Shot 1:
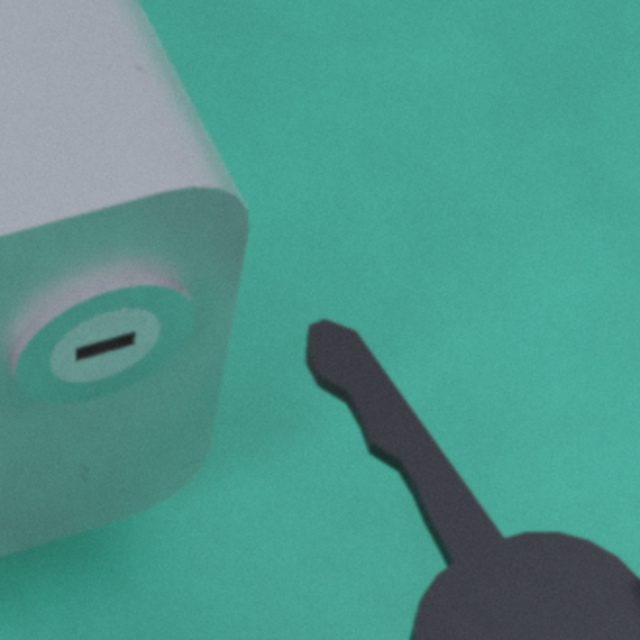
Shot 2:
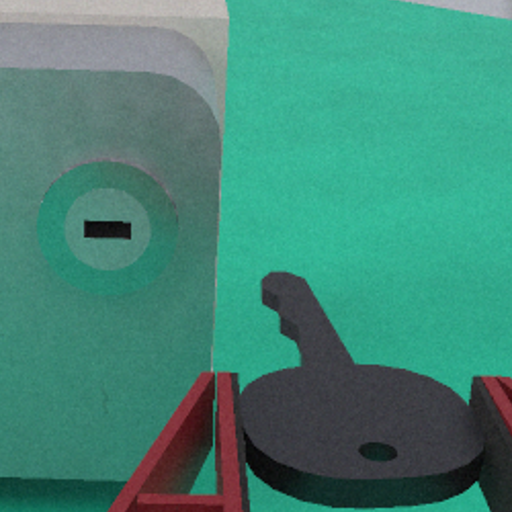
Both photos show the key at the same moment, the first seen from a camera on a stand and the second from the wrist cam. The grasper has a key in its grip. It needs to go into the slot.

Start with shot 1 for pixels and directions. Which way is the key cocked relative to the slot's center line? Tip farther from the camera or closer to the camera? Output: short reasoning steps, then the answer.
If it were straight, the key would be seen about 62° from end-on
It's seen about 64° from end-on
Its rear end leans 64 - 62 = 2° farther from the camera, so its tip points closer to the camera
Answer: closer
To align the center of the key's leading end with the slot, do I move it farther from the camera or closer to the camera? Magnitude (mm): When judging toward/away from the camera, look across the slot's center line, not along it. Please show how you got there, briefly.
Shot 1: tip at x=315, y=327, slot at x=105, y=346
Shot 2: tip at x=277, y=279, slot at x=107, y=229
Let g be the gap along the axis, d the offset away from shot 1's camera, and s the offset to the right in shot 1
s ≈ 21.6 mm
In shot 1 it looks 7.9 mm out along the axis: 0.86 g + 0.5 d - 0.03 s = 7.9
In shot 2 it looks 2.0 mm out along the axis: 0.34 g + 0.82 d - 0.47 s = 2.0
Solving: g = 1.7 mm, d = 14.1 mm
Answer: 14.1 mm closer
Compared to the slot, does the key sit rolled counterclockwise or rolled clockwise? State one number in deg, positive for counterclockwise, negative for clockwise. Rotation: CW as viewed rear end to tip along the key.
1
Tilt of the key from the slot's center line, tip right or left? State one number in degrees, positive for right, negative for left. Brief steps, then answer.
Tip at x=315, y=327
30 mm back along its center line: x=463, y=538
If it were straight, that would be at x=432, y=550
The difference has a component of 33.7 px right
At about 9.55 px/mm, that's 33.7 / 9.55 = 3.5 mm
Its rear end leans asin(3.5 / 30) = 7° that way, so its tip points left
Answer: -7
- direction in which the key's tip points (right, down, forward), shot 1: [-0.46, -0.73, 0.51]
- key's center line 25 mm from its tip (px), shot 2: x=315, y=351
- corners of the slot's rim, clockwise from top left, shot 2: x=83, y=220, x=131, y=221, x=130, y=239, x=83, y=237
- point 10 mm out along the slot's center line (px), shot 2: x=102, y=253
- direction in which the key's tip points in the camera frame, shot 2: [-0.10, -0.41, 0.91]
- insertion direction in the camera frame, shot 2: [0.02, -0.41, 0.91]
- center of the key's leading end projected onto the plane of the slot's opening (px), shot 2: x=276, y=275
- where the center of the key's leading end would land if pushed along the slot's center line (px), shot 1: x=310, y=317
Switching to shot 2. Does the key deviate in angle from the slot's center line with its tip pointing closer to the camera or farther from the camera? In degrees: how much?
0 degrees
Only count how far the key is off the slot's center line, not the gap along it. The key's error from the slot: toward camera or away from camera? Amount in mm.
Away from camera, 7.4 mm.
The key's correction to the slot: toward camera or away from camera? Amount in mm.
Toward camera, 7.4 mm.
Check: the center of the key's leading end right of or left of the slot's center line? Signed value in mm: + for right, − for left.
24.9
